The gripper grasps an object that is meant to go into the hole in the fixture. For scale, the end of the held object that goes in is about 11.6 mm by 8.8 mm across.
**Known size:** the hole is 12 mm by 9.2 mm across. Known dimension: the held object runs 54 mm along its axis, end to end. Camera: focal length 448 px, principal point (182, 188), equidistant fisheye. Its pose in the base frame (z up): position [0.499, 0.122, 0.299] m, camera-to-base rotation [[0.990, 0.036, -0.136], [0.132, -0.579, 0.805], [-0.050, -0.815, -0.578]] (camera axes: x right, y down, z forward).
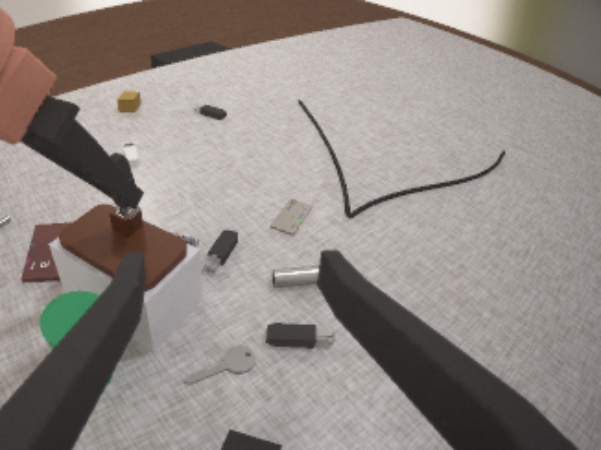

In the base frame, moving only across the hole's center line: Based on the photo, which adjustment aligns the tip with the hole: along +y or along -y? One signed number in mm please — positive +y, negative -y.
7.5
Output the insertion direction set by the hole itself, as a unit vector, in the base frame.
[0.00, 0.00, -1.00]
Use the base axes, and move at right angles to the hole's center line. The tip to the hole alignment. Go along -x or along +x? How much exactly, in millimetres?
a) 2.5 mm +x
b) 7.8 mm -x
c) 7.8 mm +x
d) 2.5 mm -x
b
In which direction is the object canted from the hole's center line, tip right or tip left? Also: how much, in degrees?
right, 8°
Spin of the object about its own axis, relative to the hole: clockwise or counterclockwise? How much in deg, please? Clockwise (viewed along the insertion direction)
Can't tell exactly from this view: probably between 16° clockwise and 31° counterclockwise. I'd look again from closer, or from another side.
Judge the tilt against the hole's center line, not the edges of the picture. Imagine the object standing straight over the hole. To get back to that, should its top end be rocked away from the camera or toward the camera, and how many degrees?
Away from the camera, 6 degrees.
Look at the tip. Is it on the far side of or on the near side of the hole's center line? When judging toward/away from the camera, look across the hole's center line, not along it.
near side
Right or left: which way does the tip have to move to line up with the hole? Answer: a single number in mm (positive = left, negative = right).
5.0
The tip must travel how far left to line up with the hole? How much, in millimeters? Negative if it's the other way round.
5.0
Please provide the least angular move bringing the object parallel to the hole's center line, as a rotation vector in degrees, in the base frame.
[-8, 6, 0]
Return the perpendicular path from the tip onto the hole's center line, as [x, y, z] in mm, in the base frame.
[-7.8, 7.5, 0.0]
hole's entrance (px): (125, 210)
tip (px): (132, 214)
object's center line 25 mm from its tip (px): (123, 190)
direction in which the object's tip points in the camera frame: [0.17, 0.73, 0.66]
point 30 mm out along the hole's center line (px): (120, 178)
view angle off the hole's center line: 53°
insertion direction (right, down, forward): [0.05, 0.81, 0.58]
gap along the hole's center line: 3.0 mm
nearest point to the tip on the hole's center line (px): (124, 207)
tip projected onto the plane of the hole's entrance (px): (132, 217)
